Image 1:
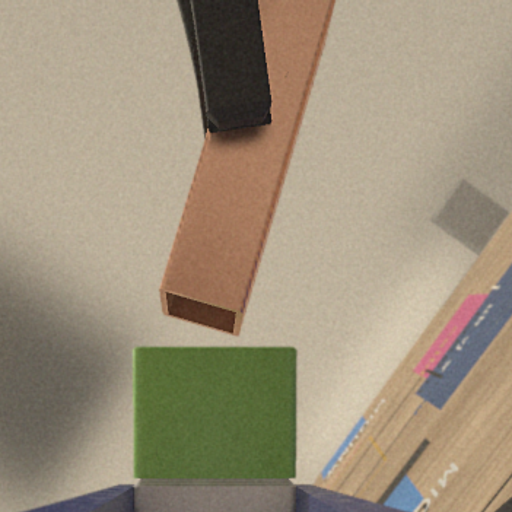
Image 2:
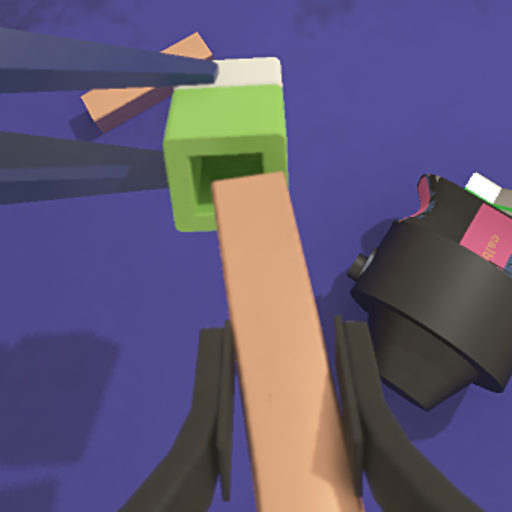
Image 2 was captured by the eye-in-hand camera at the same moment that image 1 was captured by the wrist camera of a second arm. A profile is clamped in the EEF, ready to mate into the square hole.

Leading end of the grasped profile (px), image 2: (249, 198)
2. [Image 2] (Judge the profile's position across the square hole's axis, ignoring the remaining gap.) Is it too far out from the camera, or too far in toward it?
Too far in toward the camera, 3.0 mm.
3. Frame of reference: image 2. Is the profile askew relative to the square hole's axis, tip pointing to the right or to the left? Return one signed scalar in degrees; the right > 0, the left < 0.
-9
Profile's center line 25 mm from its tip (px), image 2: (270, 310)
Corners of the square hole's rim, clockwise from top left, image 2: (189, 157), (262, 154), (265, 211), (196, 214)
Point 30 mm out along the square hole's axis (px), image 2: (223, 287)
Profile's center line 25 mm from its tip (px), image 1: (239, 184)
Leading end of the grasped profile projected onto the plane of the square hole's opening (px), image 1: (200, 359)
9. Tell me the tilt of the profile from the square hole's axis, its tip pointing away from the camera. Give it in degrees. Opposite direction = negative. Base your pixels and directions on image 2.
-16
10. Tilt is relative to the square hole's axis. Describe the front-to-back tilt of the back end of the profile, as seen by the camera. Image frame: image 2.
Leaning away from the camera
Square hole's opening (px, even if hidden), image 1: (214, 356)
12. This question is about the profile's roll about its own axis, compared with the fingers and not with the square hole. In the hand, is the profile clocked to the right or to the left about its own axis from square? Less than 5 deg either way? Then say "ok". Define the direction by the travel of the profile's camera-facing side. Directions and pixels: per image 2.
ok
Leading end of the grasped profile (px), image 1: (200, 313)
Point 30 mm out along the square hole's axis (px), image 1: (214, 179)
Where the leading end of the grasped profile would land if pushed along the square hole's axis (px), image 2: (249, 174)
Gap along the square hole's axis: 8.1 mm
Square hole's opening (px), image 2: (228, 185)
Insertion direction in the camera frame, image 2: [0.00, -0.50, 0.87]
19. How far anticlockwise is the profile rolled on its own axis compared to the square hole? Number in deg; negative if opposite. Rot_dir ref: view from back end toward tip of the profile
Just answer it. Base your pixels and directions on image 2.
0
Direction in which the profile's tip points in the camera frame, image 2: [-0.15, -0.71, 0.69]
